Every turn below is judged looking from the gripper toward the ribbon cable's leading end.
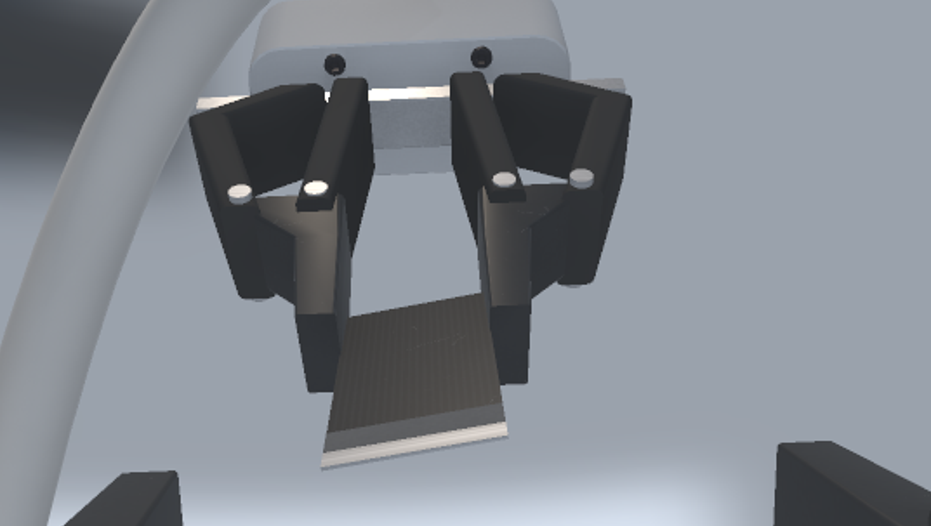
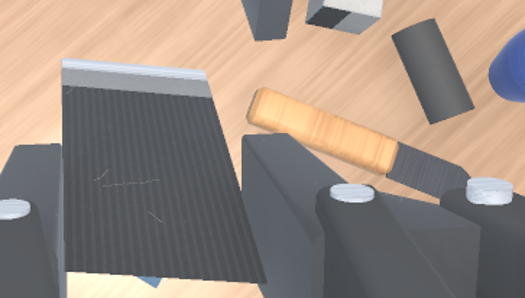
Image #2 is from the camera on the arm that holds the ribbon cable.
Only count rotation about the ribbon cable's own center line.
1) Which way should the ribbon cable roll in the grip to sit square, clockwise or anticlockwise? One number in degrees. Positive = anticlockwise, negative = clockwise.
9
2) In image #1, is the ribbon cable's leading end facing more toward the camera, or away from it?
toward
